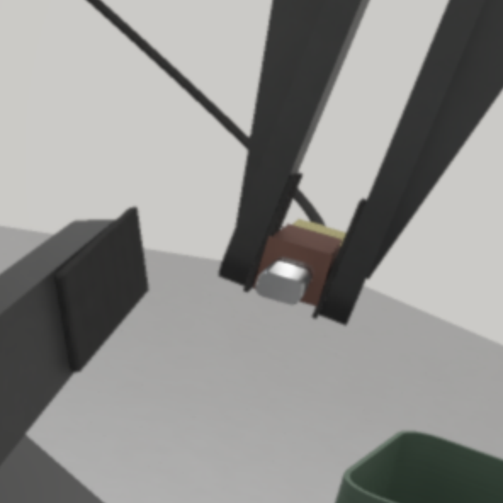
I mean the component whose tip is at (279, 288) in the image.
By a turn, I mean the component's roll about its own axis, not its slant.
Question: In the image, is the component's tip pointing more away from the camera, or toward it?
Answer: toward
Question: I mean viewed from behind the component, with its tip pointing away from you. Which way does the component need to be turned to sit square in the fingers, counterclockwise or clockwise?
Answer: counterclockwise
